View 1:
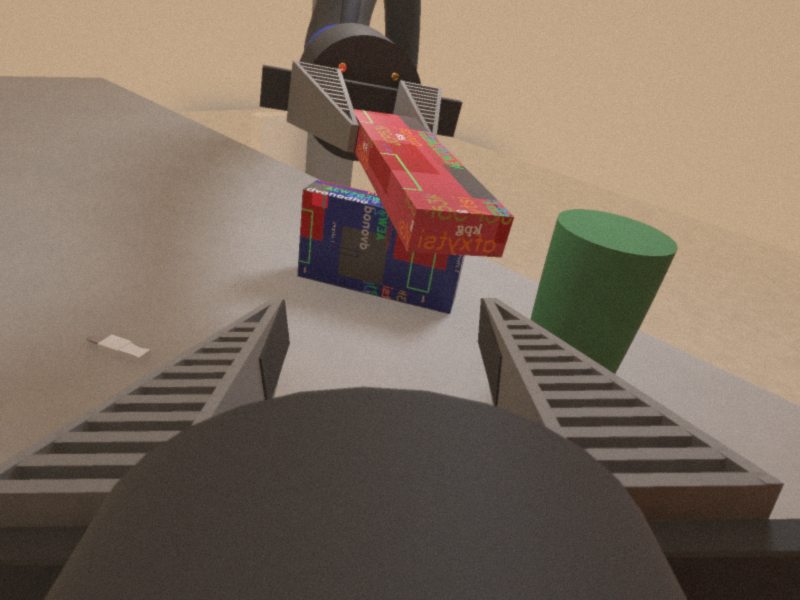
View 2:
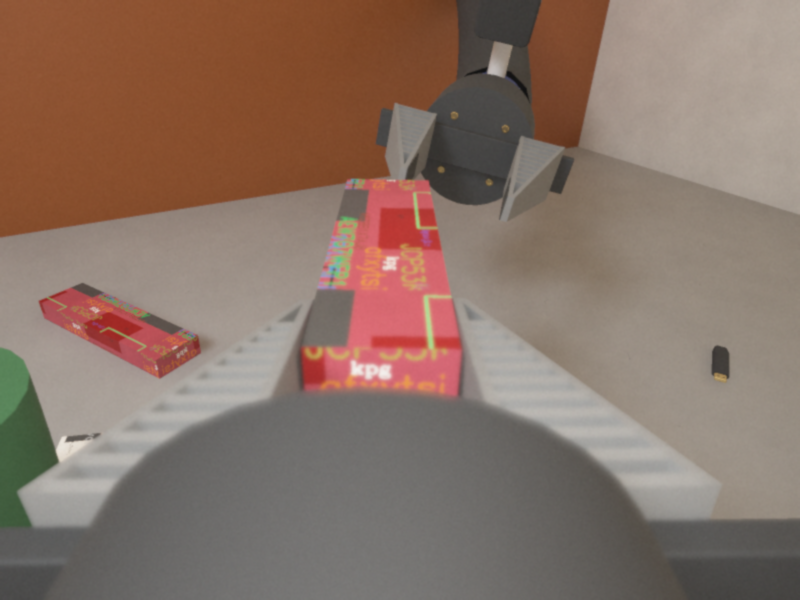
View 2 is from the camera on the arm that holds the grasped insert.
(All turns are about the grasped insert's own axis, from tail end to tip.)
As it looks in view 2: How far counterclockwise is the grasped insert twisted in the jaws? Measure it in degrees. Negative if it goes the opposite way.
-2
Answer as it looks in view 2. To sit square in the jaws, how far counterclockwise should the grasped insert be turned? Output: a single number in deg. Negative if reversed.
+2
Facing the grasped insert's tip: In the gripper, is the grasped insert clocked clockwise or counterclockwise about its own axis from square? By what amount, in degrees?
2° counterclockwise
